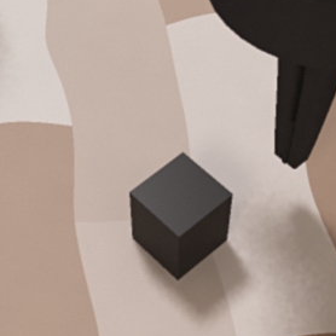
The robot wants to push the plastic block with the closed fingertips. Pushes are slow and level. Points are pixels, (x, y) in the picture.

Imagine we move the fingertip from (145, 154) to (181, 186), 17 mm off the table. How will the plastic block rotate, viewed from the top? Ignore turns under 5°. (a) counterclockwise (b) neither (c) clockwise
c
